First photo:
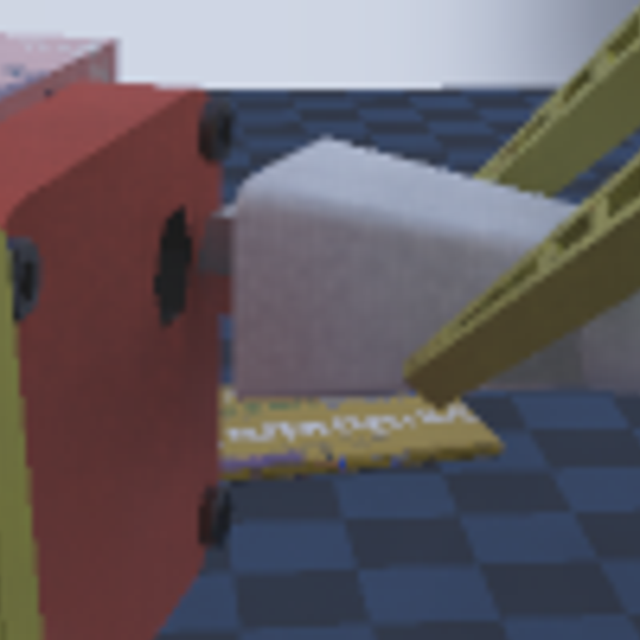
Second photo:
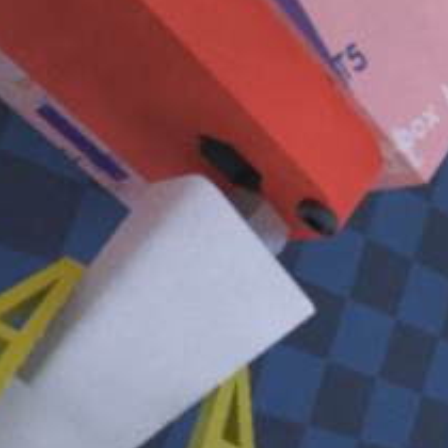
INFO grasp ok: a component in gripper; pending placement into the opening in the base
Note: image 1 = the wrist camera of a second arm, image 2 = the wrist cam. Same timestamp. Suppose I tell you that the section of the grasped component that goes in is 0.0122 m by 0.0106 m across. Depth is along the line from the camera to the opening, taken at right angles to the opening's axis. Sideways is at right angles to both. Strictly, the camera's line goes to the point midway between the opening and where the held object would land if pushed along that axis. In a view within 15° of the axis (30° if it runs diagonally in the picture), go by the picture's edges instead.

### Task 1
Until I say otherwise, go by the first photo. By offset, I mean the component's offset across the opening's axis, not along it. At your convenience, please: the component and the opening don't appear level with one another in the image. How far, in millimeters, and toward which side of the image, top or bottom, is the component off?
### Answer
Toward the top, 1 mm
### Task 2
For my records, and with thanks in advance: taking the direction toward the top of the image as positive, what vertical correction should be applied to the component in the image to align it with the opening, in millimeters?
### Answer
-1 mm
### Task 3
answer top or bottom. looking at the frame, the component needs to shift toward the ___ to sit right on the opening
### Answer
bottom
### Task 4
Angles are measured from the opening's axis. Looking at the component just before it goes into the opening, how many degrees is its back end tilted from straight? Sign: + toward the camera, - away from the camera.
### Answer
+7°
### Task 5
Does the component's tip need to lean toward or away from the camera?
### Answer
It needs to lean toward the camera.
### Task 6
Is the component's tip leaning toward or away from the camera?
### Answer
It's leaning away from the camera.
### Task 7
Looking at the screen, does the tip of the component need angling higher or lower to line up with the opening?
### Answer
Lower
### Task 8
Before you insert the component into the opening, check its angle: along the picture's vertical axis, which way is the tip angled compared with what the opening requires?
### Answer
Up
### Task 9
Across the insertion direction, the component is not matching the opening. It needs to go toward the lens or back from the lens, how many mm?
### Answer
Toward the lens, 10 mm.
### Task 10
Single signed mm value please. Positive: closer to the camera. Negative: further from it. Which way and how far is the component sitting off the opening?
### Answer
-10
